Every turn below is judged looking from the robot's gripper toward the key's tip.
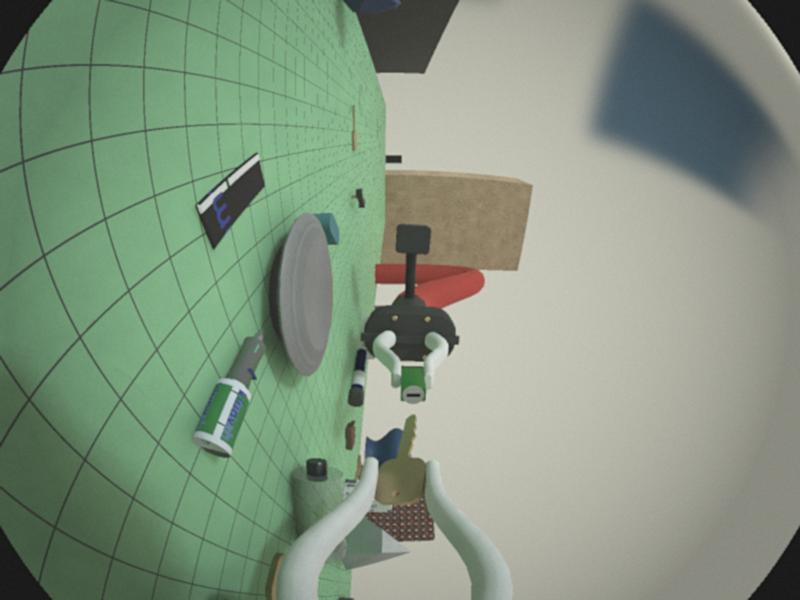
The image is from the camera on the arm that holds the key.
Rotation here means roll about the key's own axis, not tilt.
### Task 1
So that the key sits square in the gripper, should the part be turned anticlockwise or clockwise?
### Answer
clockwise
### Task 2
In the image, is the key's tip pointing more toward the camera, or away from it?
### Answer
away
